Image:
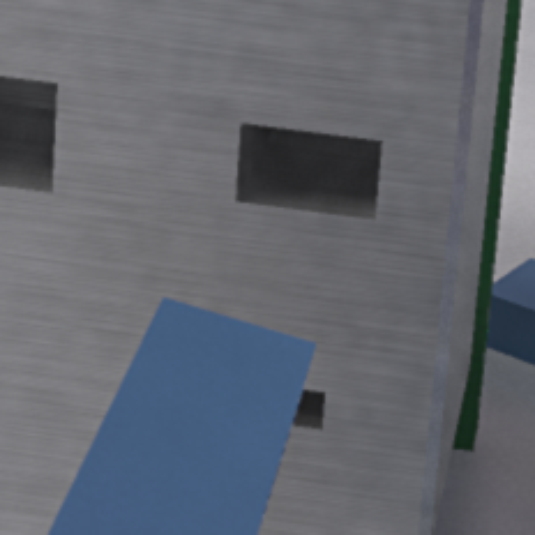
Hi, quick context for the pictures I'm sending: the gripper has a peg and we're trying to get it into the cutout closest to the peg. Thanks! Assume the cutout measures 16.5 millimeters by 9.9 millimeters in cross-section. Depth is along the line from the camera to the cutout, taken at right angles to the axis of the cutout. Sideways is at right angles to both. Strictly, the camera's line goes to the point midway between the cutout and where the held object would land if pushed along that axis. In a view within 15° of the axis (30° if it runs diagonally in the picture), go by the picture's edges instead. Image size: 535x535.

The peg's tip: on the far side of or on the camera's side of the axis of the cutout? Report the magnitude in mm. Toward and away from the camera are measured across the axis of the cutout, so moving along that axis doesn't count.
Far side, 3.6 mm
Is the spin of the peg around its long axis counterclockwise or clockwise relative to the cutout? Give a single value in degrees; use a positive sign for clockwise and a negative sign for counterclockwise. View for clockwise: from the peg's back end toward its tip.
+10.7
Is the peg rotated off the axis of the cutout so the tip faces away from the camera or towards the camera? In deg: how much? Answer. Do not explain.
Away, 2.1°
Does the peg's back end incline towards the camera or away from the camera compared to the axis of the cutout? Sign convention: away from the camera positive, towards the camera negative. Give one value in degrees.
-2.1
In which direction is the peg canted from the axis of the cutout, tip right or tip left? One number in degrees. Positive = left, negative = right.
+1.1
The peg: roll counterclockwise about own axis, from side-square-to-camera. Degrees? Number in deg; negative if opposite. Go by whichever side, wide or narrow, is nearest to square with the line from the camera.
+5.0
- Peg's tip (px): (228, 358)
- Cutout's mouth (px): (308, 171)
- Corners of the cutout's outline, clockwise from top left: (240, 122), (382, 141), (375, 220), (235, 201)
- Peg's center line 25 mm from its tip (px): (178, 487)
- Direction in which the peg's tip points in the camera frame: [0.09, -0.22, 0.97]
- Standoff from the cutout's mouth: 38.9 mm
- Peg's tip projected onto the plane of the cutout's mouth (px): (298, 199)
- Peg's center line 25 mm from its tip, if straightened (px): (169, 494)
